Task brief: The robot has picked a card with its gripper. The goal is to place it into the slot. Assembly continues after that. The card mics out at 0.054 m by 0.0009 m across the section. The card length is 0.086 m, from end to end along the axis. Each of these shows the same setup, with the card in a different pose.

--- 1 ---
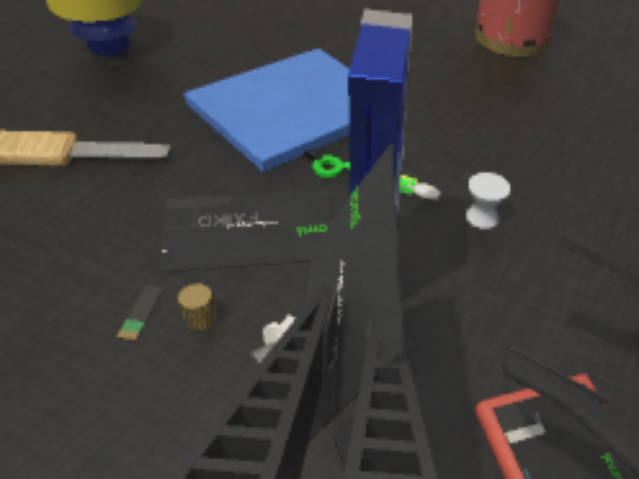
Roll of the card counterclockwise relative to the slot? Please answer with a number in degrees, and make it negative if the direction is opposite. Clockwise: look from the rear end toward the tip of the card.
-31
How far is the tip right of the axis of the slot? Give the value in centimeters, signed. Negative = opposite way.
-0.5
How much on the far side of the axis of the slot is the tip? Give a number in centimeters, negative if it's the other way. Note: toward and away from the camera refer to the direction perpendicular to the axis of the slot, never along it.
-0.1
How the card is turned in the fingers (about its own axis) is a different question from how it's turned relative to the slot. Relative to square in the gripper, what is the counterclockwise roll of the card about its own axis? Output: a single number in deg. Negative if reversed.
-30
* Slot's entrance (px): [368, 169]
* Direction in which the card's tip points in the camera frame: [-0.07, -0.73, 0.68]

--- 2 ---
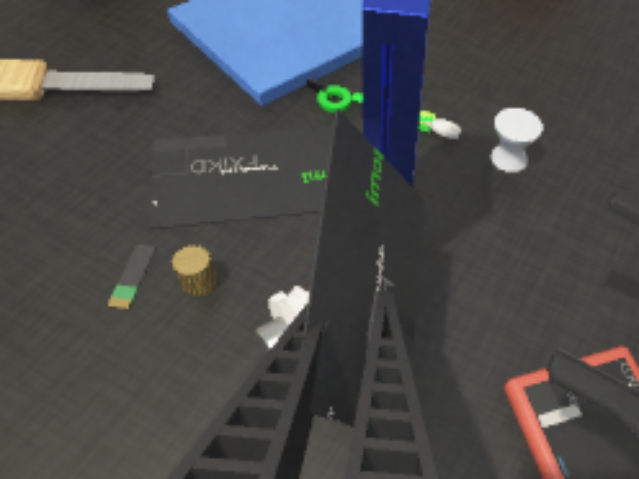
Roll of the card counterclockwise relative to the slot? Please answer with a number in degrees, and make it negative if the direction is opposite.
31
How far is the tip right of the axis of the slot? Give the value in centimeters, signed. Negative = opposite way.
0.2
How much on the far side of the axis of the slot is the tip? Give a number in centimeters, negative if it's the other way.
0.9
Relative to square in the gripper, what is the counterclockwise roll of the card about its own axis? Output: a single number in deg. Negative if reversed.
31
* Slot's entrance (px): [385, 121]
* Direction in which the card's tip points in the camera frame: [0.06, -0.93, 0.37]

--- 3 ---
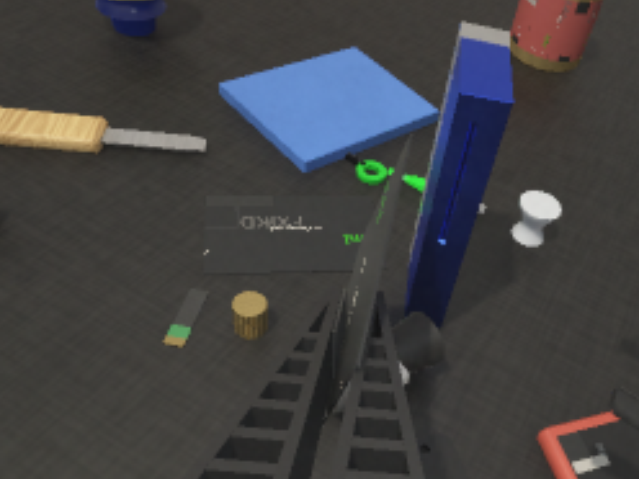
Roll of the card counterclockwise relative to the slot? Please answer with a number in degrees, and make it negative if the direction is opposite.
-12
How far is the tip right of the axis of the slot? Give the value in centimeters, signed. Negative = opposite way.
-2.5
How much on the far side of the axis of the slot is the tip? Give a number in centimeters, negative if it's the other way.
-0.4
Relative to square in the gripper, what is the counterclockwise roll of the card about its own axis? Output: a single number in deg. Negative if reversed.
-17
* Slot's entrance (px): [456, 188]
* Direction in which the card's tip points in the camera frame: [0.12, -0.77, 0.62]

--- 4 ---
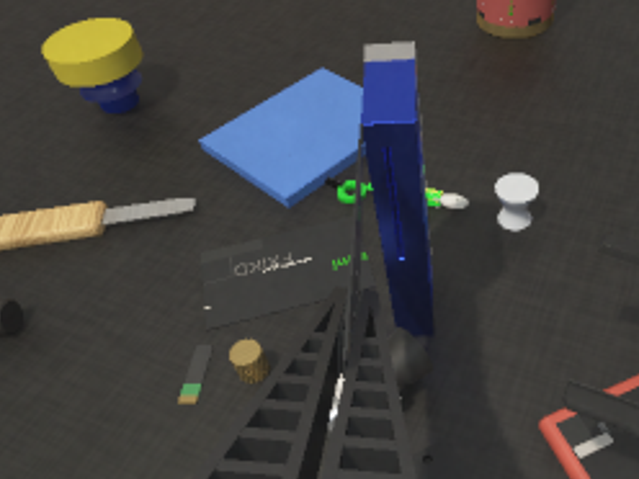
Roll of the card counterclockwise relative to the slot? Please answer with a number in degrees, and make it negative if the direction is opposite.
-9
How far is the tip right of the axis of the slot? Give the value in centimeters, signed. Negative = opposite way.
-1.2
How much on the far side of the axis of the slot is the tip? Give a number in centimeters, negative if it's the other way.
-1.3
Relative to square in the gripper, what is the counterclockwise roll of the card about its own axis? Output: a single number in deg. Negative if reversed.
0
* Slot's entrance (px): [394, 209]
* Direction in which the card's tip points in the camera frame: [-0.03, -0.78, 0.62]

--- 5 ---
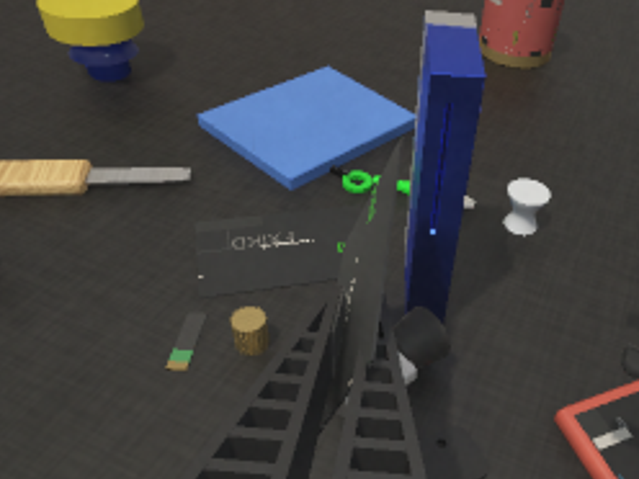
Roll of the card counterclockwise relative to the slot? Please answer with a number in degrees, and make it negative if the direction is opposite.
-20
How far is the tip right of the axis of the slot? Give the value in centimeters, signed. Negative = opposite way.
-2.4
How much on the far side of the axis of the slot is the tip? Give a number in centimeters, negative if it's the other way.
0.1
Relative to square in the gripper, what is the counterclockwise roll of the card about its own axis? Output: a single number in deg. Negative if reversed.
-20
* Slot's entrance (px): [440, 173]
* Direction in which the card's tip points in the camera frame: [0.05, -0.76, 0.65]
